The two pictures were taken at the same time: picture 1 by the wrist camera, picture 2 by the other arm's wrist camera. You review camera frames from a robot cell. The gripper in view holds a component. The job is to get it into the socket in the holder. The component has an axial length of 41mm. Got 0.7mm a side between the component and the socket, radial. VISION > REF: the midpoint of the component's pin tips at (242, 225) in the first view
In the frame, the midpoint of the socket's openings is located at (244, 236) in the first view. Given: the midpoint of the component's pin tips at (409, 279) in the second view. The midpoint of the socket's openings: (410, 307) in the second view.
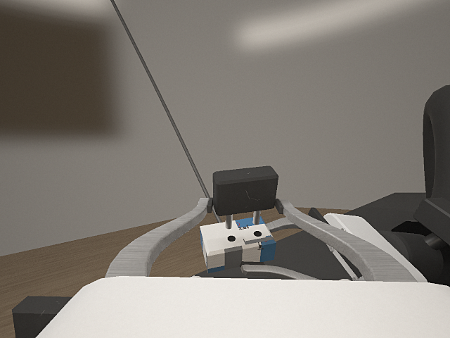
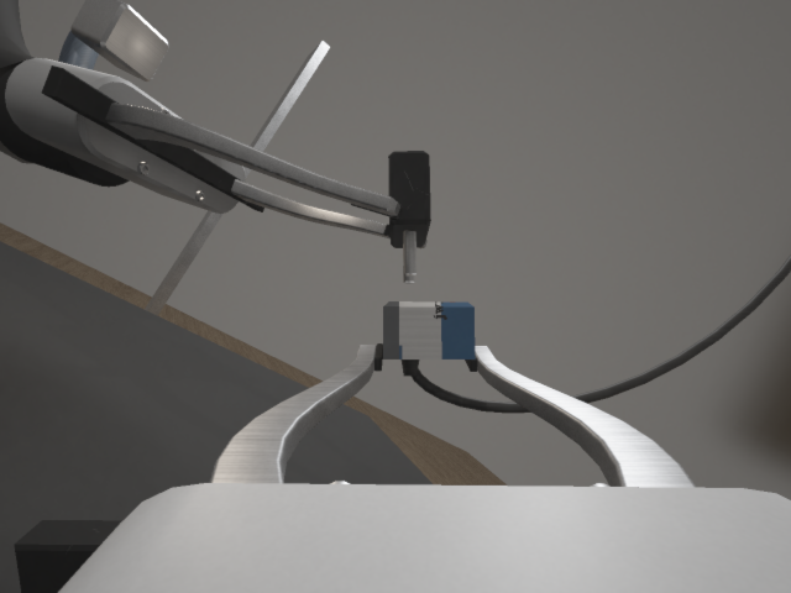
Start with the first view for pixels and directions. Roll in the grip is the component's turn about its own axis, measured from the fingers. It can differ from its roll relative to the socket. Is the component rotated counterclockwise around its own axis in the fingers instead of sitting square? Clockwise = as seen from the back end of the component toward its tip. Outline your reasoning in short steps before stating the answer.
Across its tip, its midline runs from (225, 227) to (258, 222)
Square in the fingers, that would run from (225, 224) to (259, 225)
So it's rolled about 14° counterclockwise
=> Yes
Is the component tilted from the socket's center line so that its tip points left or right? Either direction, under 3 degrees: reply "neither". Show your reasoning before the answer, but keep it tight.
Tip at (242, 225)
30 mm back along its center line: (244, 188)
If it were straight, that would be at (244, 187)
The difference has a component of 0.4 px right
At about 1.64 px/mm, that's 0.4 / 1.64 = 0.2 mm
Its back end leans asin(0.2 / 30) = 0° that way
=> neither
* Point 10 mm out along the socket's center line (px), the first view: (245, 225)
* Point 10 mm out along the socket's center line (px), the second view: (410, 279)
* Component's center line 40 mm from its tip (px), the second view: (407, 173)
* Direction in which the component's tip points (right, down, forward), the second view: [0.01, 0.99, -0.11]
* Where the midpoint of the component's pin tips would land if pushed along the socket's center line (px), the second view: (409, 307)
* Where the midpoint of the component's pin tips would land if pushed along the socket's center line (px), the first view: (241, 236)
